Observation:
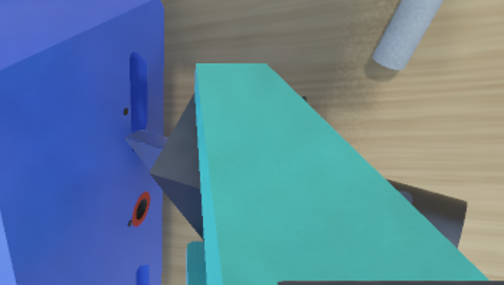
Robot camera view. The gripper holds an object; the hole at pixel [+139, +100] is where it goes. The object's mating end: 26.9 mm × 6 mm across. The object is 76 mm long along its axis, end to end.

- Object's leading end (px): x=147, y=152
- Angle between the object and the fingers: 54°
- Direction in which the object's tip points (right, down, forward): [-0.80, -0.23, 0.55]
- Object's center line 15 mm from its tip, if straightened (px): x=194, y=166
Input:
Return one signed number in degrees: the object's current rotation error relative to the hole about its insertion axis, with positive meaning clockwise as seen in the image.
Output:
-32
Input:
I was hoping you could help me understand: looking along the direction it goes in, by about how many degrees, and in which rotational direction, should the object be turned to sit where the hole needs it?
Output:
32° clockwise
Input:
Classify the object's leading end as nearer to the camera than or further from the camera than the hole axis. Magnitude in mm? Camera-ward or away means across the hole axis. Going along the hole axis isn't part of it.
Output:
Further, 9 mm
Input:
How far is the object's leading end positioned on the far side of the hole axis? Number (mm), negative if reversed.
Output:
+9
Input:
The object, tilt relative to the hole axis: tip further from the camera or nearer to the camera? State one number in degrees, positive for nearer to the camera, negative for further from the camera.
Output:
-9
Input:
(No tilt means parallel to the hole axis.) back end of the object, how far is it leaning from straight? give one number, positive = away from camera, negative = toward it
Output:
-9°
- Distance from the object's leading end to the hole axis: 16 mm
